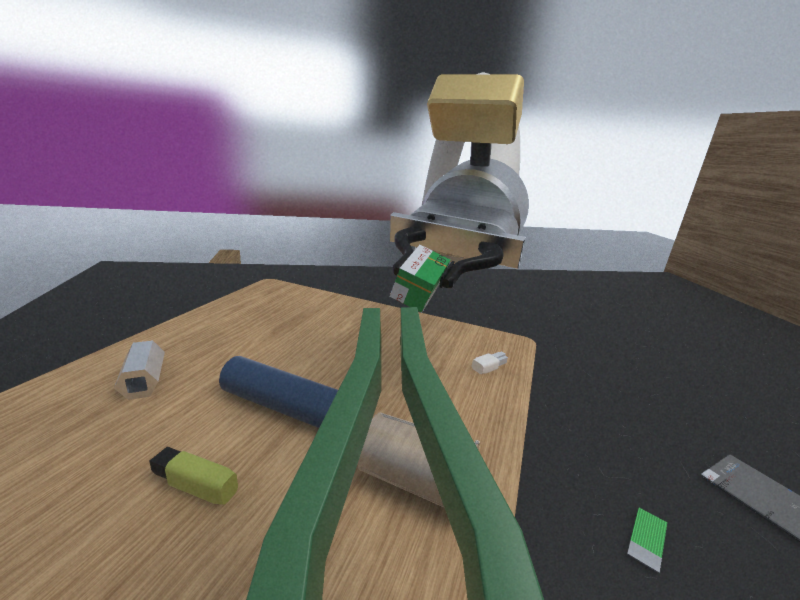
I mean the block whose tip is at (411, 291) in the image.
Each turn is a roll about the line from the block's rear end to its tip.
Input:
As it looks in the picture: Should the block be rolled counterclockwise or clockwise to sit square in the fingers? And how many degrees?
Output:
17 degrees counterclockwise

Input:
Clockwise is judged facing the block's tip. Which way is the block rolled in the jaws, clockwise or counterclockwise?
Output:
clockwise

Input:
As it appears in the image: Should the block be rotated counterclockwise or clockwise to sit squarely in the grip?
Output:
counterclockwise
